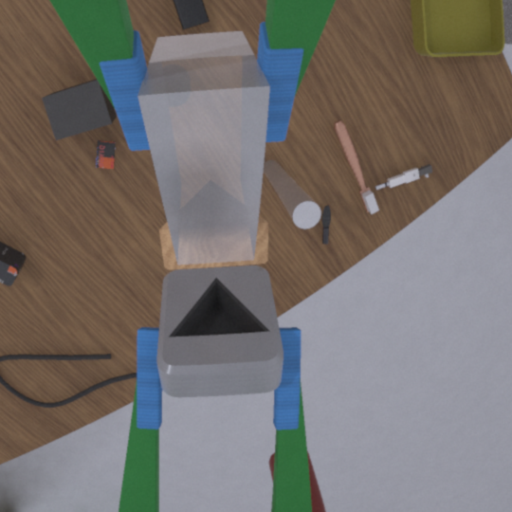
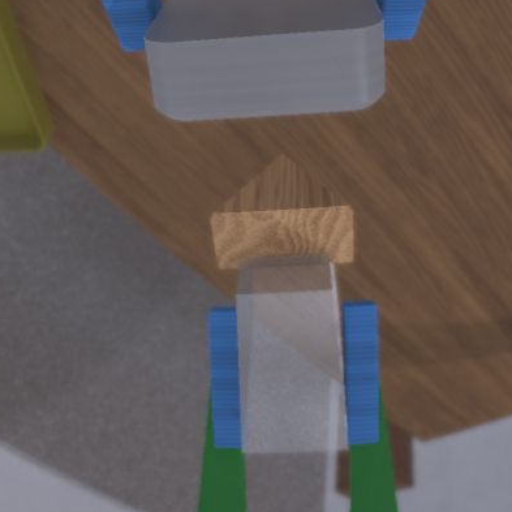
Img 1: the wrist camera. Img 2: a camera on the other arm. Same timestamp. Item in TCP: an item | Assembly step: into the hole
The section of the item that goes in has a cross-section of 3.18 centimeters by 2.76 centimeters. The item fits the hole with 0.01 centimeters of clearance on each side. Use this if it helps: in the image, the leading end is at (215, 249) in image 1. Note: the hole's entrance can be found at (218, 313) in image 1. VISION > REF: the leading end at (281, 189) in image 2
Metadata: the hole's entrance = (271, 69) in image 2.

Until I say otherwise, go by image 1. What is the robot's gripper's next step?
It's lined up and straight, so guide it straight in.
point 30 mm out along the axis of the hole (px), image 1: (215, 249)
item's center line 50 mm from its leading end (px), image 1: (205, 103)
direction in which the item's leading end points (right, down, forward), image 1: [0.09, 0.88, 0.46]
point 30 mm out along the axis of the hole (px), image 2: (281, 189)
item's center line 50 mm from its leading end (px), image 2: (293, 340)
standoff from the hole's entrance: 30.0 mm
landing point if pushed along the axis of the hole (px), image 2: (271, 69)
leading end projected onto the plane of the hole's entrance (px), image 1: (218, 313)
